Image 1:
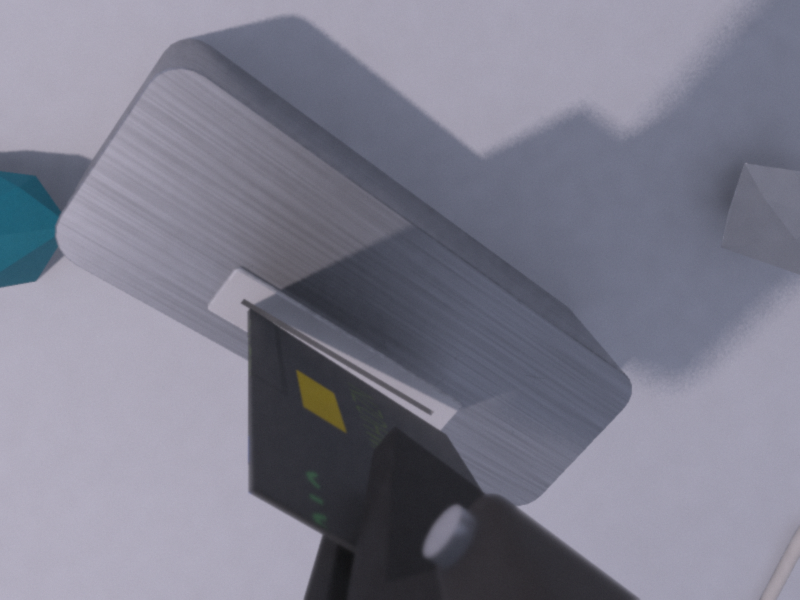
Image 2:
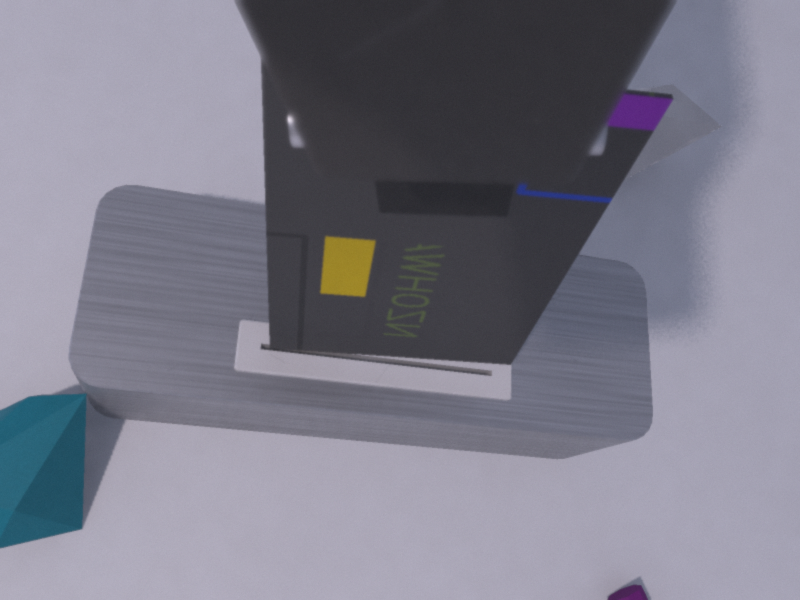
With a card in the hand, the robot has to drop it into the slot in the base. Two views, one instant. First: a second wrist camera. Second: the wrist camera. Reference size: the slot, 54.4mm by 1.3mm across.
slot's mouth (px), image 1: [343, 360]
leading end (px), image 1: [351, 375]
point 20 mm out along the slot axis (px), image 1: [355, 409]
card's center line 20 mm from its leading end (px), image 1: [363, 406]
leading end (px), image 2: [392, 355]
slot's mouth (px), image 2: [380, 360]
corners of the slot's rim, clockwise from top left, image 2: [265, 344], [488, 370], [488, 375], [264, 349]
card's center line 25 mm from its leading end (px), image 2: [407, 301]
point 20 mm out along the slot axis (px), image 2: [403, 337]
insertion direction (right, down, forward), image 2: [-0.26, 0.31, 0.92]
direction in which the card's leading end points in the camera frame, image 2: [-0.13, 0.48, 0.87]
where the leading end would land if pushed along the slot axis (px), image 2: [386, 360]
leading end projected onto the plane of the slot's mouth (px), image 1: [348, 363]
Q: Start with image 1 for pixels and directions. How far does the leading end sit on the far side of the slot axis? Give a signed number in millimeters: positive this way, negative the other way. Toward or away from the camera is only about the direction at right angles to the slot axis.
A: 1.0
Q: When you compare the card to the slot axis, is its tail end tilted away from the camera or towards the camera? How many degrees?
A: 13° towards
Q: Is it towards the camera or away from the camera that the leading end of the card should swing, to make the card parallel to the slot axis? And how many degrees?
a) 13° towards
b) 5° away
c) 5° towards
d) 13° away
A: a
